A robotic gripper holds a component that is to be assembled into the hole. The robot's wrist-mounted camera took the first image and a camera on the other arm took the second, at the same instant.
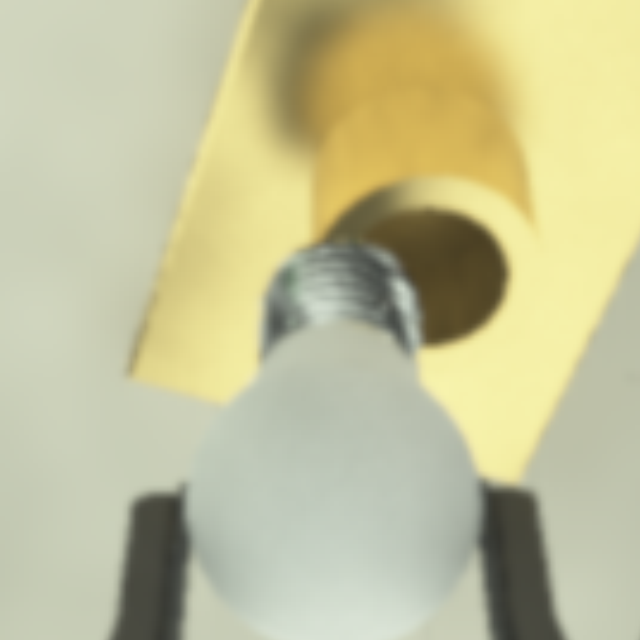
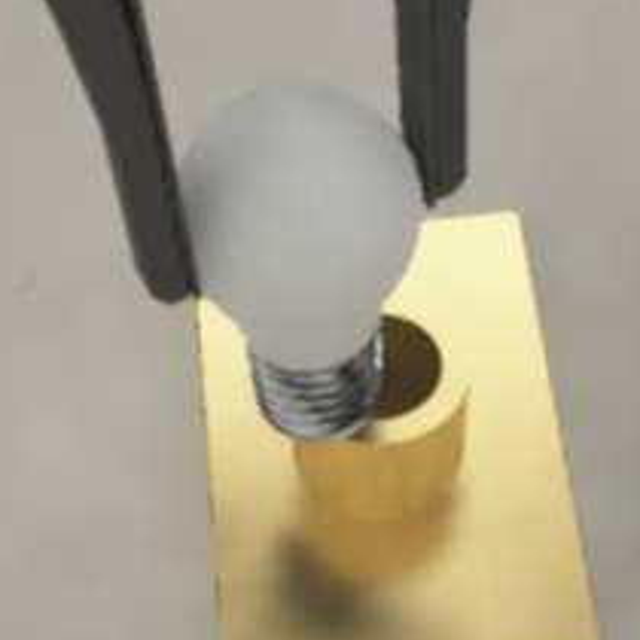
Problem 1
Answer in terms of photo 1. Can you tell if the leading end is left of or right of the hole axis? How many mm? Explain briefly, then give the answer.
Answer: Leading end at [339, 304], hole at [427, 279]
Gap along the axis ≈ 1.6 mm
Pushed straight in, it lands at [339, 294]
Its miss has a component of 88.3 px left
Scale that way ≈ 11.38 px/mm
Offset = 88.3 / 11.38 = 7.8 mm
Answer: Left, 7.8 mm
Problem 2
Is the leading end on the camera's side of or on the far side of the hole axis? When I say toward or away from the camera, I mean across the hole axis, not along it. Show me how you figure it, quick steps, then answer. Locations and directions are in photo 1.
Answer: Photo 1: leading end at [339, 304], hole at [427, 279]
Photo 2: leading end at [318, 392], hole at [377, 365]
Let g be the gap along the axis, d the offset away from photo 1's camera, and s the offset to the right in photo 1
s ≈ -7.8 mm
In photo 1 it looks 1.4 mm out along the axis: 0.53 g + 0.85 d + 0.03 s = 1.4
In photo 2 it looks -2.7 mm out along the axis: 0.59 g - 0.72 d + 0.38 s = -2.7
Solving: g = 1.6 mm, d = 0.9 mm
Answer: Far side
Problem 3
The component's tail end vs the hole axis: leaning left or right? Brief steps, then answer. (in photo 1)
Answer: Leading end at [339, 304]
30 mm back along its center line: [333, 514]
If it were straight, that would be at [344, 515]
The difference has a component of 10.5 px left
At about 12.97 px/mm, that's 10.5 / 12.97 = 0.8 mm
Its tail end leans asin(0.8 / 30) = 2° that way, so its leading end points right
Answer: Left
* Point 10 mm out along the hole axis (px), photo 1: [432, 343]
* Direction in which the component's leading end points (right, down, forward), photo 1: [0.04, -0.65, 0.75]
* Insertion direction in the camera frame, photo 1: [0.01, -0.66, 0.75]
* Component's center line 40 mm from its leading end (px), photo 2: [286, 124]
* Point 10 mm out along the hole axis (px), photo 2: [376, 308]
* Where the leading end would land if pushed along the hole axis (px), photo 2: [318, 400]
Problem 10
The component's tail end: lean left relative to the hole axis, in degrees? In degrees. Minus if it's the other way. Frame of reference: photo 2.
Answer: 2
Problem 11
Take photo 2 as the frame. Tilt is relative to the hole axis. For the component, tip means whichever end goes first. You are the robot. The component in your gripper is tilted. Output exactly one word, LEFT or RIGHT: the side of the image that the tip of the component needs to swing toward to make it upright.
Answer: LEFT
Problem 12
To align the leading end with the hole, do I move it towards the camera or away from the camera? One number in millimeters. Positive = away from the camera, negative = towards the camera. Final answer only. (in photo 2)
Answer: 4.3
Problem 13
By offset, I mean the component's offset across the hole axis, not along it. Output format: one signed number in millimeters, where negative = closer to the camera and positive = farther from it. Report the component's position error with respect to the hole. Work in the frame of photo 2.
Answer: -4.3
